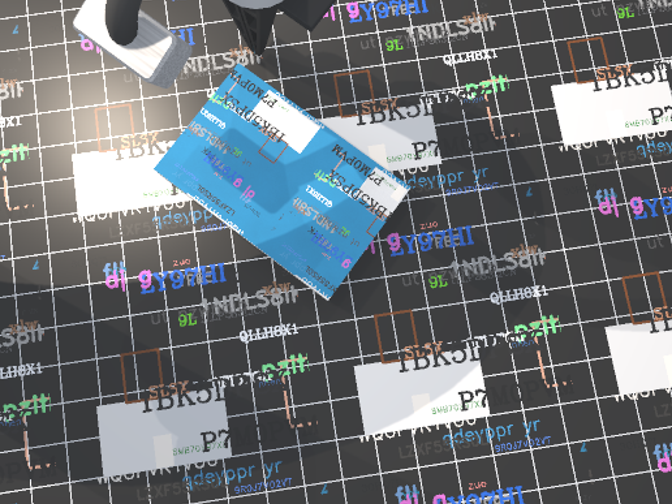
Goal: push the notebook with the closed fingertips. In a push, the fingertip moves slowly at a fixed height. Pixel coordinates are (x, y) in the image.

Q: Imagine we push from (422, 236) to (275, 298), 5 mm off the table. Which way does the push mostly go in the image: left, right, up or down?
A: left

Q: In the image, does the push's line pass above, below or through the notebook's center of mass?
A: Below it

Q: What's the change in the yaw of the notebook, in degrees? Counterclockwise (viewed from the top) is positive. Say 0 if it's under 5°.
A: -22
